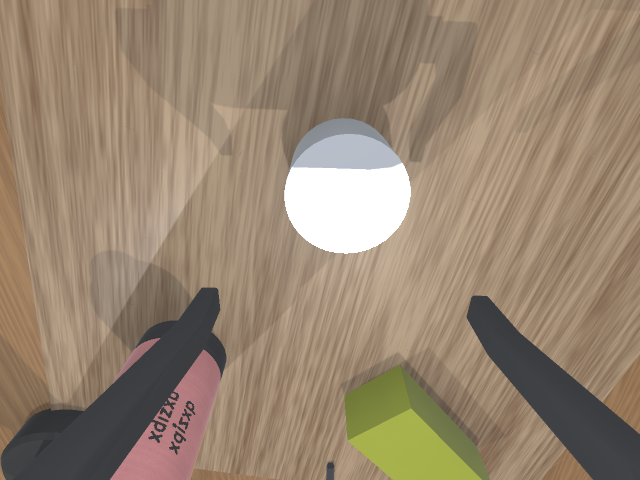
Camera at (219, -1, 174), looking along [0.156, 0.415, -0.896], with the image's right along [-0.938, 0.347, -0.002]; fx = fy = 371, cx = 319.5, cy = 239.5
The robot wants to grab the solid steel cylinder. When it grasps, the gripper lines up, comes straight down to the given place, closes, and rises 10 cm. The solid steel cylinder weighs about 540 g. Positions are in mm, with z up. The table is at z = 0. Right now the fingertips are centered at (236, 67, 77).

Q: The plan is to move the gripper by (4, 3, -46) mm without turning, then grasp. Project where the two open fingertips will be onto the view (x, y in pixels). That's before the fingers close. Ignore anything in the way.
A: (239, 246) and (422, 252)

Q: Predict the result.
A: It slips out as the fingers close.

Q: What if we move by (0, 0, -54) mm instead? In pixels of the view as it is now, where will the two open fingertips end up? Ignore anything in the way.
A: (248, 229) and (426, 234)

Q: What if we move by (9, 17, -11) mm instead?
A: (226, 325) and (442, 332)

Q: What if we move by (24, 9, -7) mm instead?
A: (175, 326) and (399, 332)

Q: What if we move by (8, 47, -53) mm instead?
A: (274, 314) and (432, 318)

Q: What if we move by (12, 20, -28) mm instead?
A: (233, 306) and (424, 311)

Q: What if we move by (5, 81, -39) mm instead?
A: (304, 381) and (460, 385)

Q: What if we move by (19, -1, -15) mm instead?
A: (179, 287) and (399, 293)

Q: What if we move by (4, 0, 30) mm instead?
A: (173, 376) and (494, 385)
